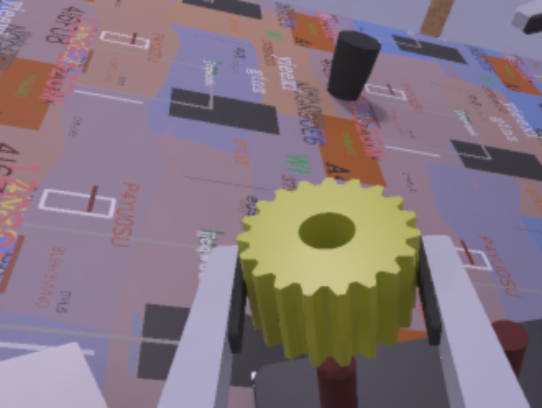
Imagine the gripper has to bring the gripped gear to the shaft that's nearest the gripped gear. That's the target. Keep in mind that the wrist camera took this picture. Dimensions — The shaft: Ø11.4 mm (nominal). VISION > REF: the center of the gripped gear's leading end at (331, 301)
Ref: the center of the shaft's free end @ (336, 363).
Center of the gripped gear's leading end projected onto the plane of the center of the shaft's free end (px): (336, 361)
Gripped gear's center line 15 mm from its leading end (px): (328, 258)
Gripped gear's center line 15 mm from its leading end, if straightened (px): (328, 258)
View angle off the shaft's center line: 38°

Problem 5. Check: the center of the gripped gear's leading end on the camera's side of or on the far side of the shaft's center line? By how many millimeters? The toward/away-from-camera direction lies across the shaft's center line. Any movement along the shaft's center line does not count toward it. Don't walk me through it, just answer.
0.9 mm to the far side
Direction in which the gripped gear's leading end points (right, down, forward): [0.10, 0.73, 0.68]
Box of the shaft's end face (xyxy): [316, 347, 356, 380]
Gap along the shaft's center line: 24.6 mm

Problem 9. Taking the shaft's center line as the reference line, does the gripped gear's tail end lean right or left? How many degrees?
0°
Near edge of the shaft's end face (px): (337, 380)
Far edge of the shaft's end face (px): (335, 347)
